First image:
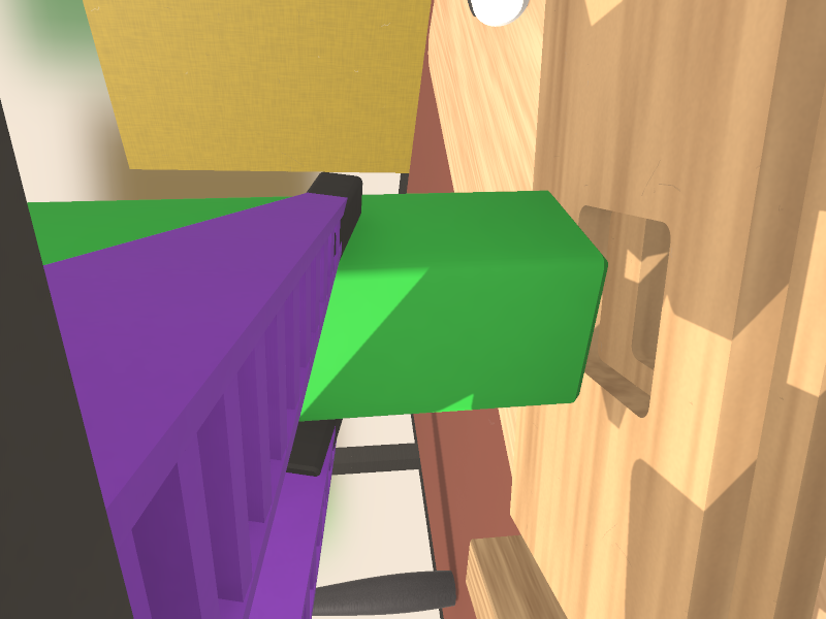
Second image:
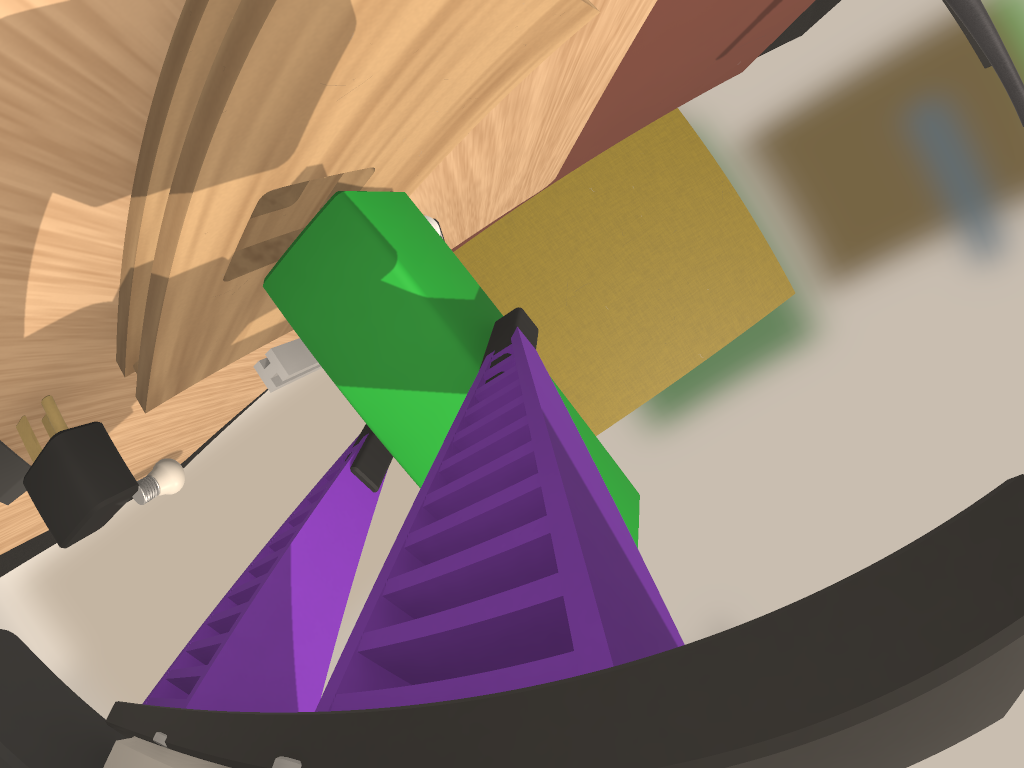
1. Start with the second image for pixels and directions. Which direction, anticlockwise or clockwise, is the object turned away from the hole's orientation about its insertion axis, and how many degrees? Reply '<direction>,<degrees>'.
clockwise,17
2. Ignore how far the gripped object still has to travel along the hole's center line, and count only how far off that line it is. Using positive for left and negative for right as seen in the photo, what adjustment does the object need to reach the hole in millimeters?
+5.6 mm
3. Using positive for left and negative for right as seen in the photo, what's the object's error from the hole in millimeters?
-5.6 mm
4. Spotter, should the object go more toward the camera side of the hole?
Yes
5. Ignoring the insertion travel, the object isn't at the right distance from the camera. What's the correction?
Bring it closer to the camera.
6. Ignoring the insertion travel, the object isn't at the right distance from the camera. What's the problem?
It's too far from the camera.
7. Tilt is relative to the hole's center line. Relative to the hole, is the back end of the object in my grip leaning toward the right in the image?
Yes
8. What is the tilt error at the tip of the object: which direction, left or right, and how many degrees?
Left, 3°
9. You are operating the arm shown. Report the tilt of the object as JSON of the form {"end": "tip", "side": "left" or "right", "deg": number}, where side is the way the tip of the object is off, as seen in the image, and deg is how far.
{"end": "tip", "side": "left", "deg": 3}
